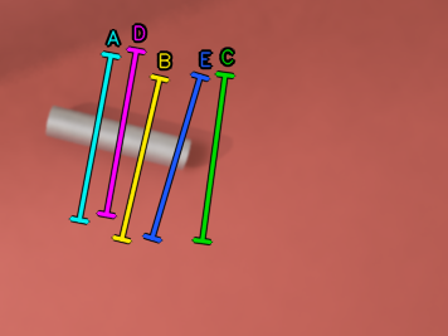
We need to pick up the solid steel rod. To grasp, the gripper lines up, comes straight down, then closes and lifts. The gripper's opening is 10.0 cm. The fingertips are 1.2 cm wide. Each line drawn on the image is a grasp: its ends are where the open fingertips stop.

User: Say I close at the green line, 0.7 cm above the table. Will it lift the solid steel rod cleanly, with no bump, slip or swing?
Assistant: No
